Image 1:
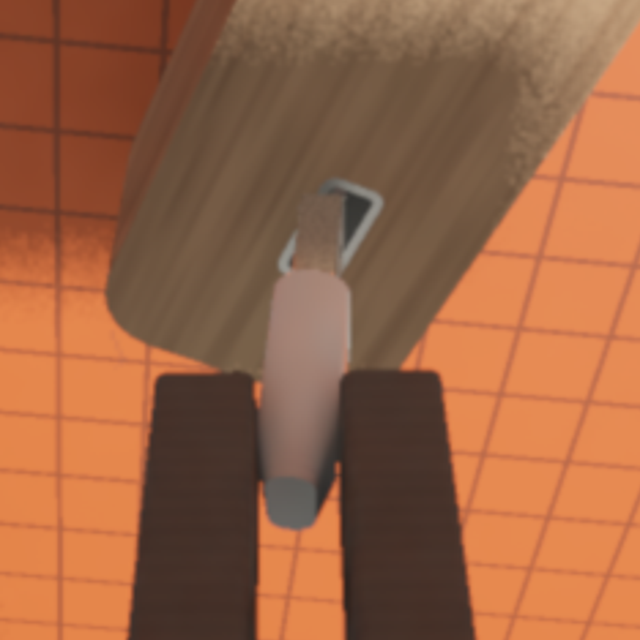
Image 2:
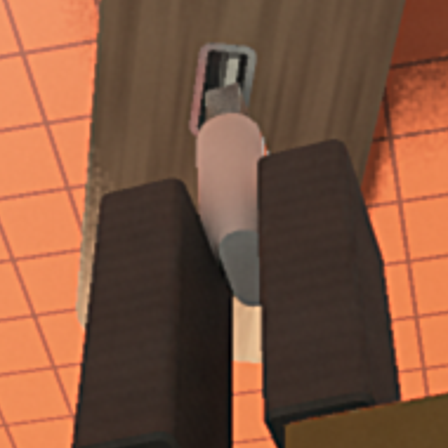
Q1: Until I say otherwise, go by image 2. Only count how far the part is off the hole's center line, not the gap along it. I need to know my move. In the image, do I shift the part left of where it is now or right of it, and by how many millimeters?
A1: Left of it, 1.6 mm
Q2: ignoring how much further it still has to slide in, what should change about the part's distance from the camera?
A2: make it closer
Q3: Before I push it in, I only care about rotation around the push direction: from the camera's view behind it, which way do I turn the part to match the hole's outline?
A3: Clockwise
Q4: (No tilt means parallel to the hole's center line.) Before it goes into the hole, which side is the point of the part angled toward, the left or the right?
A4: It's angled toward the left.
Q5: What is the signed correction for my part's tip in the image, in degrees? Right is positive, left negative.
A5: 1.8°
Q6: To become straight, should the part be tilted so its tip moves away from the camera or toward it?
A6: It should be tilted so its tip moves toward the camera.
